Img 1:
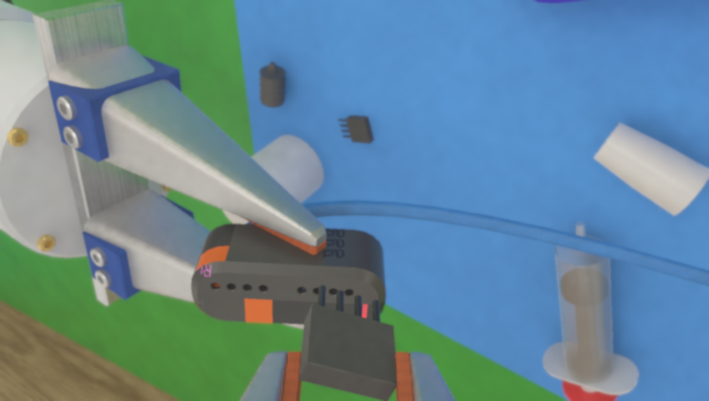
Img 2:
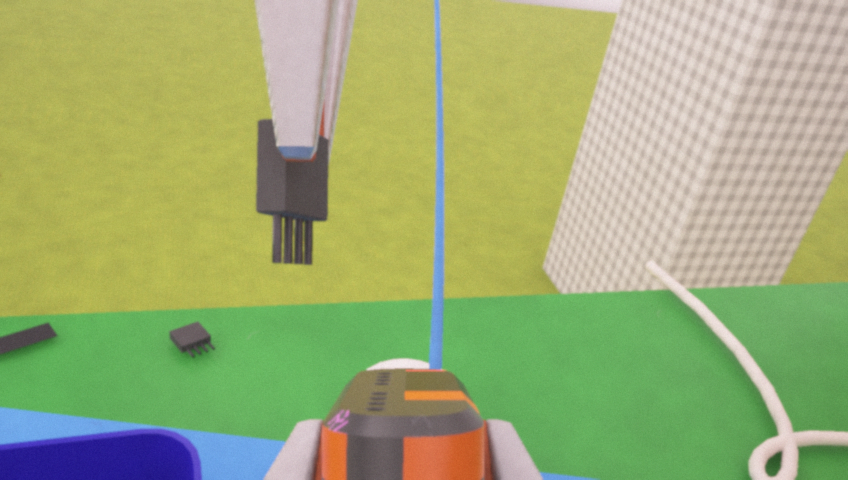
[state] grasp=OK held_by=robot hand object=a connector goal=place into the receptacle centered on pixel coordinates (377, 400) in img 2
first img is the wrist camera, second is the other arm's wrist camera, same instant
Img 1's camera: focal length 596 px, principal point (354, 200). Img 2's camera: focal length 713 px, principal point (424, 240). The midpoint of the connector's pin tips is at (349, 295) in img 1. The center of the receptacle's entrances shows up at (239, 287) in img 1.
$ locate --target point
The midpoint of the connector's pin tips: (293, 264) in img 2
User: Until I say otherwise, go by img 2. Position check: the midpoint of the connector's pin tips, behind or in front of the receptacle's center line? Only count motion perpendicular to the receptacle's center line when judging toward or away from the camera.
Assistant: Behind
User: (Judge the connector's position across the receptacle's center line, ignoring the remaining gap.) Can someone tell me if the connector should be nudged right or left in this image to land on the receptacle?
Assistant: It should be nudged right.
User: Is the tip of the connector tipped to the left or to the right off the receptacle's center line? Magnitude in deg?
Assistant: 0°
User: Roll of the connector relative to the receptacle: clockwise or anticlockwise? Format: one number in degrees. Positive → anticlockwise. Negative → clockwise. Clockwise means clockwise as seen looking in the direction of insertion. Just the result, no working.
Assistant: -17
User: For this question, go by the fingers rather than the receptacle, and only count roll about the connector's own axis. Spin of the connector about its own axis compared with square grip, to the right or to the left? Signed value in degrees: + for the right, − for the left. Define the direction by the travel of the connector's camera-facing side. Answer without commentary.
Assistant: -20
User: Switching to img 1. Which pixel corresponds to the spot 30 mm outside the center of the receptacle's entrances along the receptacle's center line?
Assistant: (211, 399)
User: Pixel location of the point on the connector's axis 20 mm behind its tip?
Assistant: (348, 381)
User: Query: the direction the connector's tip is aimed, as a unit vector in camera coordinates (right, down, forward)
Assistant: [0.00, -0.54, 0.84]
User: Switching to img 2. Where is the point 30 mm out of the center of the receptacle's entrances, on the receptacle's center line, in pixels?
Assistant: (380, 143)
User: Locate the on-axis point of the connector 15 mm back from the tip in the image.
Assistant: (294, 164)
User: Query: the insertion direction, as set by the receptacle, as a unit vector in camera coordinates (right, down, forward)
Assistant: [-0.01, 1.00, -0.06]
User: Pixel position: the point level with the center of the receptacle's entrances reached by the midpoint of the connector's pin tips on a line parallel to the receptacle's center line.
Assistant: (291, 373)
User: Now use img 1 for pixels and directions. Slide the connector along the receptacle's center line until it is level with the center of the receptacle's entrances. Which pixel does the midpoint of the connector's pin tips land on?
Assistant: (349, 242)
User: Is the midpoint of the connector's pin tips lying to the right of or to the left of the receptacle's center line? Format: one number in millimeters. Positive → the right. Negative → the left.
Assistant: 22
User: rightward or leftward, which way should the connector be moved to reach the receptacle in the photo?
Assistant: leftward
